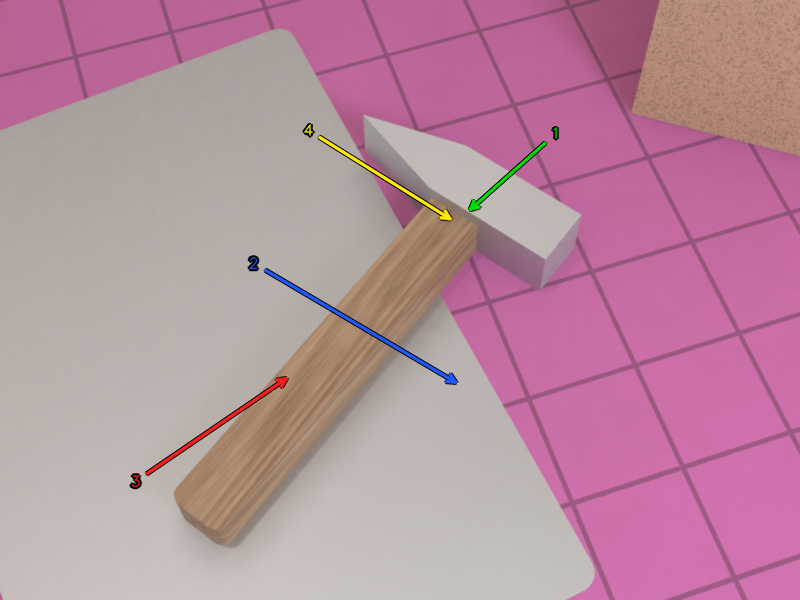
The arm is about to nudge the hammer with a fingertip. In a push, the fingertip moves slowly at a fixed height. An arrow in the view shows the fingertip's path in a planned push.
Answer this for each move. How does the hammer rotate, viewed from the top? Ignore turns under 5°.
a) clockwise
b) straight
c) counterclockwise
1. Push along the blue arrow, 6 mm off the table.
c
